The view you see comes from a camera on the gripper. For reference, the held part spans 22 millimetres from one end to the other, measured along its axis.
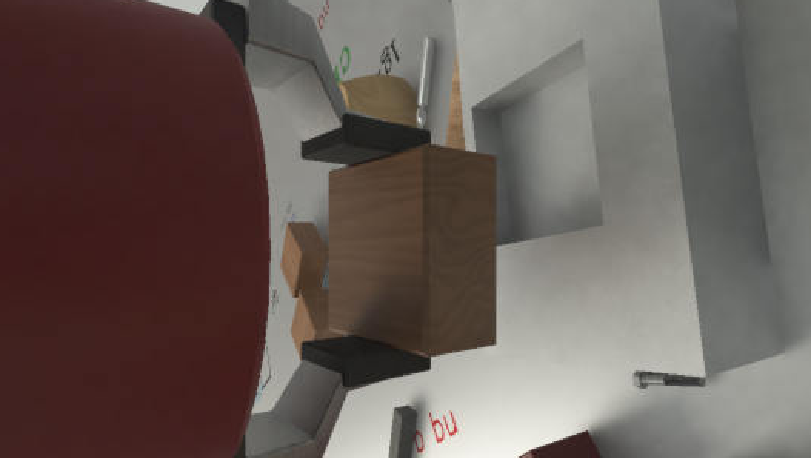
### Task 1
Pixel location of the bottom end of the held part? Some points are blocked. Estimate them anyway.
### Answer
[439, 250]
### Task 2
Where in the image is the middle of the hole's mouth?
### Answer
[527, 157]
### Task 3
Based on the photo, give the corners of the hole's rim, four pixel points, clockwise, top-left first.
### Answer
[471, 107], [582, 38], [603, 225], [484, 249]
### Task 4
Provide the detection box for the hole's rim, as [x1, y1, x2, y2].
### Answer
[471, 38, 603, 249]
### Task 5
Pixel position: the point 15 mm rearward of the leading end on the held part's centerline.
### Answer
[392, 250]
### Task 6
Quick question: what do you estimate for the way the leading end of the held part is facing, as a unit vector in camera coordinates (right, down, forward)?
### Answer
[0.76, 0.00, 0.65]
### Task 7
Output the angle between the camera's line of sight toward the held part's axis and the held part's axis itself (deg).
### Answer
51
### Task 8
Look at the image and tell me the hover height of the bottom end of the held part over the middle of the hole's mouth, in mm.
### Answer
24.8
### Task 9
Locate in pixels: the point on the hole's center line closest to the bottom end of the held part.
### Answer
[454, 148]
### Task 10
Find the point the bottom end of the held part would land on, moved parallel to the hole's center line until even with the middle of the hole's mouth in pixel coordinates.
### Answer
[509, 249]
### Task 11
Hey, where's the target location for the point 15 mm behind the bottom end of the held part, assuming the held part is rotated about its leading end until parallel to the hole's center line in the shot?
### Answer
[388, 251]
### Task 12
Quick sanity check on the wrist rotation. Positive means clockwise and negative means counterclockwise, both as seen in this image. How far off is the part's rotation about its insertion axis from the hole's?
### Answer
7°
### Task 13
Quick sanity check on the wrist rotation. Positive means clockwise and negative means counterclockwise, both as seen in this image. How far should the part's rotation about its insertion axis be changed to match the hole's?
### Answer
-7°
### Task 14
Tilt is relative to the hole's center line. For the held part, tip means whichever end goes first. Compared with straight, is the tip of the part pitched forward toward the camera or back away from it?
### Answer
The tip is pitched back away from the camera.
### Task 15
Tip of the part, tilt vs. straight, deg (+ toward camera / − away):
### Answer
-7°
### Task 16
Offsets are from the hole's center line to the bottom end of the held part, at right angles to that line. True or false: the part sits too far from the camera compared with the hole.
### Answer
True
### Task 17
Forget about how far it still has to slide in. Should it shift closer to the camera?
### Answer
Yes
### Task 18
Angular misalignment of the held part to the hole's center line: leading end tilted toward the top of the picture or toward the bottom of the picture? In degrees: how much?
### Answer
2° down
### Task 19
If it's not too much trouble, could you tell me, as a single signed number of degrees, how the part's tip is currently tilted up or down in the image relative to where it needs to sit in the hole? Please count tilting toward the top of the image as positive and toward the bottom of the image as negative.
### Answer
-2°
